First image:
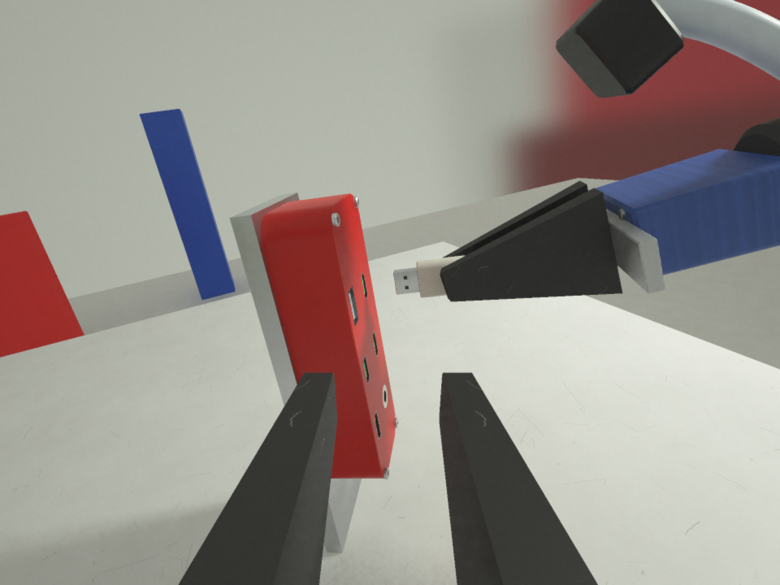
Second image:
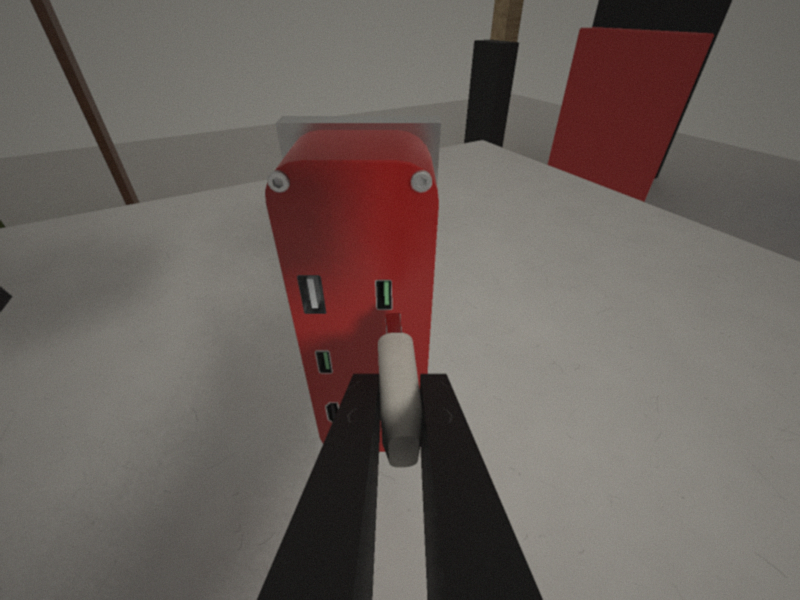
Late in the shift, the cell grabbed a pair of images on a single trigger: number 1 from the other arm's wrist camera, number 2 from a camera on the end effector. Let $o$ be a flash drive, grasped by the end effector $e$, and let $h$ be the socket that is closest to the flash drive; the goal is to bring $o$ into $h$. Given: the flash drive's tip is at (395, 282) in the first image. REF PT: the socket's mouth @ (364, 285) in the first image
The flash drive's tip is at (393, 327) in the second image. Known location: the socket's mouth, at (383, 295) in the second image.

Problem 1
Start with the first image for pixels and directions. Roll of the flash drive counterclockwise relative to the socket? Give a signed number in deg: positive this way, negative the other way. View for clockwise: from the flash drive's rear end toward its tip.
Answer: 0

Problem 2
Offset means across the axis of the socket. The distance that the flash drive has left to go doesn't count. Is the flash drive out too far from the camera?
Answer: Yes

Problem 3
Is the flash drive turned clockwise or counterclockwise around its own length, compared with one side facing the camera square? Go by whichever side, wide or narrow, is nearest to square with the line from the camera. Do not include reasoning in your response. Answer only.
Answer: Counterclockwise

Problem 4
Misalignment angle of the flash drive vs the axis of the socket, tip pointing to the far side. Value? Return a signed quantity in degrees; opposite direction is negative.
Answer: -4

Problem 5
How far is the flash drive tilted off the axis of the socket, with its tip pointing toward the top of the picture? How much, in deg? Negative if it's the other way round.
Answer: -1
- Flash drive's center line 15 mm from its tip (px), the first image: (424, 279)
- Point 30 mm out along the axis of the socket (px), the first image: (423, 280)
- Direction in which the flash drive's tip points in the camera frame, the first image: [-0.99, 0.11, 0.12]
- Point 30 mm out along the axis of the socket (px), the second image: (380, 359)
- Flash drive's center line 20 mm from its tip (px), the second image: (397, 376)
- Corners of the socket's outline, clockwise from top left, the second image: (375, 280), (390, 280), (391, 309), (377, 309)
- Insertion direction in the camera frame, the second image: [0.00, -0.61, 0.79]
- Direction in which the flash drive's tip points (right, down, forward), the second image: [-0.07, -0.61, 0.79]
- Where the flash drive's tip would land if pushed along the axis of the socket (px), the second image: (393, 297)
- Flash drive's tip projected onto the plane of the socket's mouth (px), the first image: (365, 285)

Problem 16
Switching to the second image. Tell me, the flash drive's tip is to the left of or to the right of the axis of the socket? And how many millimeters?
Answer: Right, 3.4 mm

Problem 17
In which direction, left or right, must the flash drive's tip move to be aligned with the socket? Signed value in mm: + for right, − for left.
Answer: -3.4
